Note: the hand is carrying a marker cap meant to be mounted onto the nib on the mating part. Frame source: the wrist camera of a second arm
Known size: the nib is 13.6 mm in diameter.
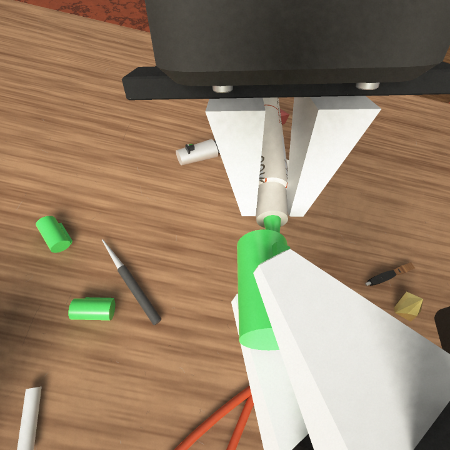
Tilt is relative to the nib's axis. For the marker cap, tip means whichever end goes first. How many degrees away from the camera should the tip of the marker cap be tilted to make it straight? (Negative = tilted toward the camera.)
-8°

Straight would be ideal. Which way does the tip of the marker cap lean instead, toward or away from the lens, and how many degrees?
Away from the lens, 8°

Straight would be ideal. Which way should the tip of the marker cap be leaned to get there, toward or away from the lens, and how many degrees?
Toward the lens, 8°

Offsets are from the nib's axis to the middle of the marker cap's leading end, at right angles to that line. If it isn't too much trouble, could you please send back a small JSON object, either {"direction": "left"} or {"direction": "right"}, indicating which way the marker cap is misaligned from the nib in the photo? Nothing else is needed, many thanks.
{"direction": "left"}

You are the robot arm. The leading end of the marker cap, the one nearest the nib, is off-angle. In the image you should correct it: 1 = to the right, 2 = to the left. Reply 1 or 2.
1
